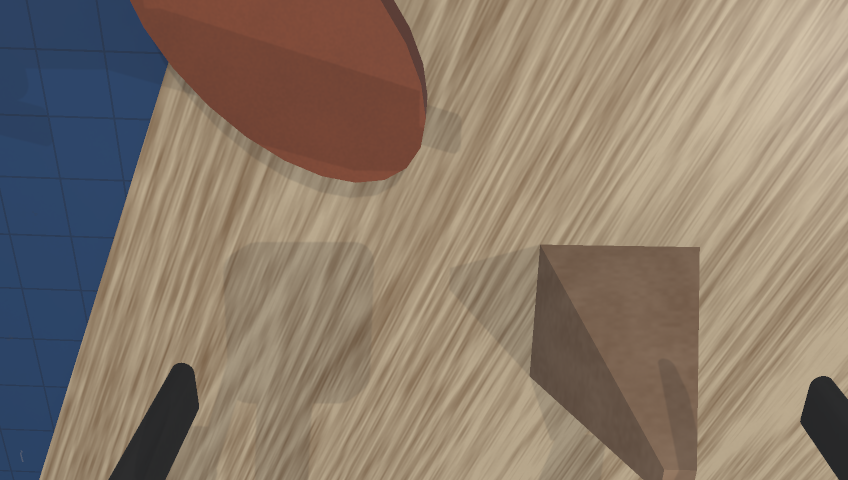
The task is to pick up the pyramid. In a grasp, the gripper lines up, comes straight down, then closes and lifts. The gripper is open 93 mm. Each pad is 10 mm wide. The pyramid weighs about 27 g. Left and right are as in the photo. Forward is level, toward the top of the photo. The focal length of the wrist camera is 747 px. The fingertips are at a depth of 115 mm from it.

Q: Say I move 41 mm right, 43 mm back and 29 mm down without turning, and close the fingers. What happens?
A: It's held firmly, and lifts cleanly.

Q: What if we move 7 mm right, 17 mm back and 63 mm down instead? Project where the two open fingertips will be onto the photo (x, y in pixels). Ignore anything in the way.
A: (313, 288) and (703, 295)
